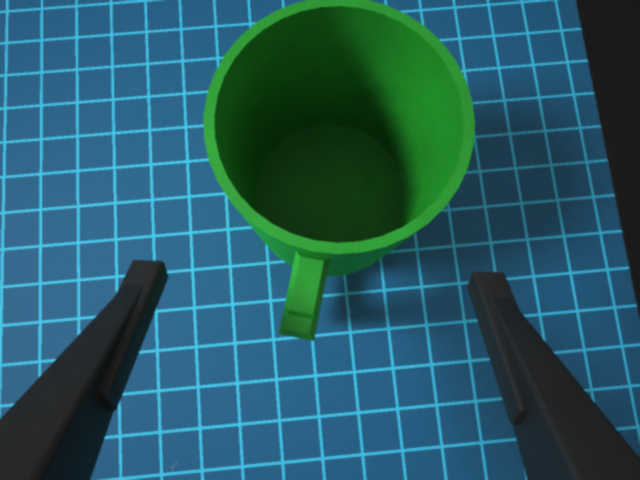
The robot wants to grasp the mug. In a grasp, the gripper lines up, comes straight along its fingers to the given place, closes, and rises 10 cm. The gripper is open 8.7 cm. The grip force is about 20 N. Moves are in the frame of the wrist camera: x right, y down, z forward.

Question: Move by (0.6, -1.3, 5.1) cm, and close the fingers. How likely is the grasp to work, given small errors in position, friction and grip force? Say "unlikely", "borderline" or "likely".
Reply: likely

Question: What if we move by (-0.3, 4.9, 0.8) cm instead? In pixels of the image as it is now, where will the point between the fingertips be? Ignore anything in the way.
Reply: (308, 432)

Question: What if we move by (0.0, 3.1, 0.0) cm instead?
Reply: (318, 381)

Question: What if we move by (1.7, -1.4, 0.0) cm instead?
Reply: (376, 225)

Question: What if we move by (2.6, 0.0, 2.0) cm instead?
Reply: (394, 269)
